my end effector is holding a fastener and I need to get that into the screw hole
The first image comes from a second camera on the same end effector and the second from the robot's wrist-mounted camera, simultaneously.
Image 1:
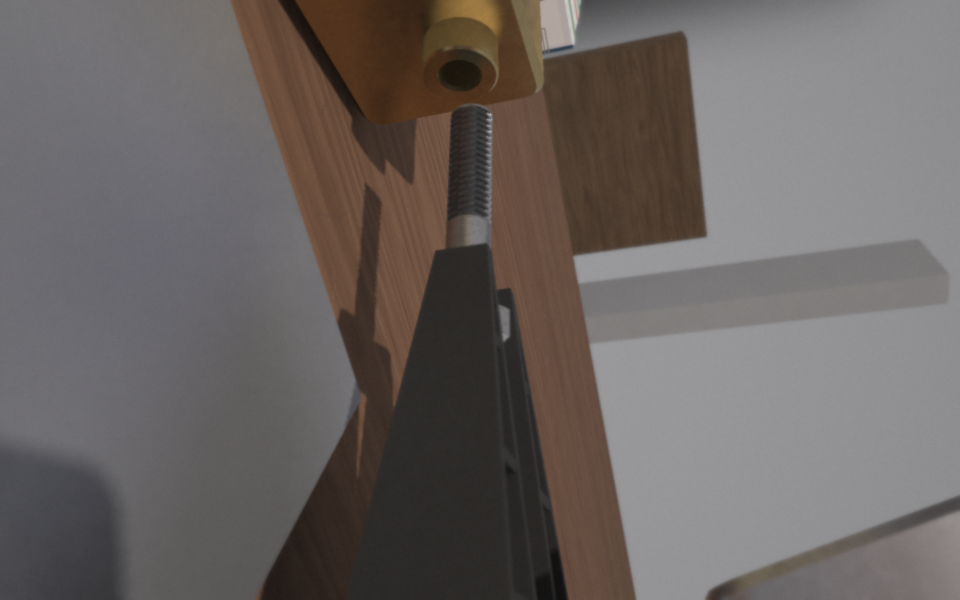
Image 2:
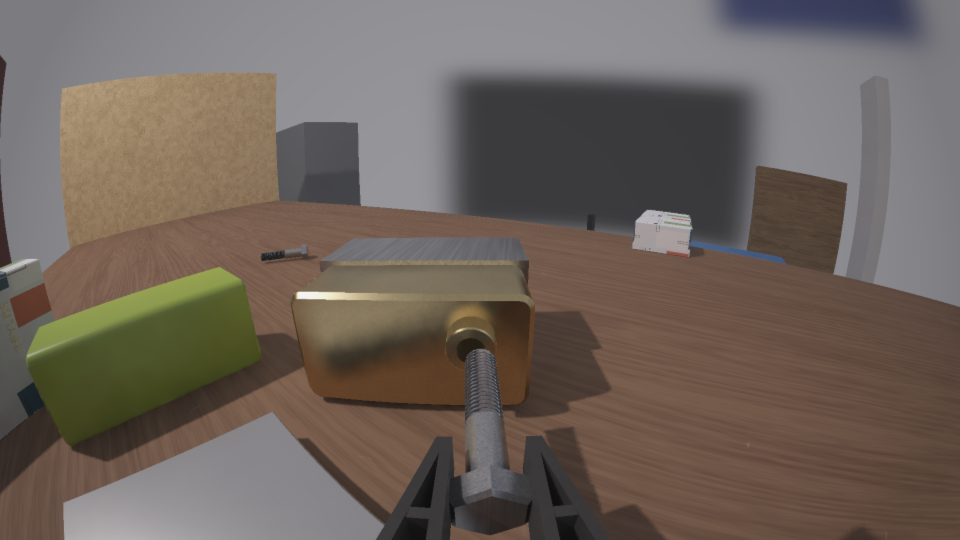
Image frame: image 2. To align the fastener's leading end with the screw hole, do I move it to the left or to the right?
left

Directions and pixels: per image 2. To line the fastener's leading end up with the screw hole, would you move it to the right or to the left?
left

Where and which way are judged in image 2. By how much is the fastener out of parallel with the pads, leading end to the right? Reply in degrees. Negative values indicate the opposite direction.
-2

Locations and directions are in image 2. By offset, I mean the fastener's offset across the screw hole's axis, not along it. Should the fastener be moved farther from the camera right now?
Yes

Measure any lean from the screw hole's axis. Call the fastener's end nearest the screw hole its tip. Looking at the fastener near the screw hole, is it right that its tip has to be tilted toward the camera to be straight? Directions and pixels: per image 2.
No

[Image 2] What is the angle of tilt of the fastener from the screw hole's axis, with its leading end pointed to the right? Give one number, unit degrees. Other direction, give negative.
-2
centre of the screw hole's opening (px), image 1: [459, 76]
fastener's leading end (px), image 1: [471, 116]
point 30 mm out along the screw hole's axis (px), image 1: [458, 210]
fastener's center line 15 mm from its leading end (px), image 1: [469, 185]
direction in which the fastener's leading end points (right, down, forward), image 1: [0.02, -0.91, 0.42]
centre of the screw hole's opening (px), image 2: [470, 351]
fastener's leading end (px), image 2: [480, 361]
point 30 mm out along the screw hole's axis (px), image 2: [467, 424]
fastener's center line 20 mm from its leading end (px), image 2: [483, 413]
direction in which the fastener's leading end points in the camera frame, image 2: [-0.03, -0.32, 0.95]
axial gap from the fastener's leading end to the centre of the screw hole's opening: 7.8 mm
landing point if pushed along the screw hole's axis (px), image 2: [480, 346]
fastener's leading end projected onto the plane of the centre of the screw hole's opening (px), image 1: [471, 84]

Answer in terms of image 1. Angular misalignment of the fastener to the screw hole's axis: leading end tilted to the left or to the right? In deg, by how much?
1° right

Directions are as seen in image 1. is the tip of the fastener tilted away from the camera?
no

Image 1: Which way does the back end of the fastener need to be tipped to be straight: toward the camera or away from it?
The back end needs to be tipped toward the camera.
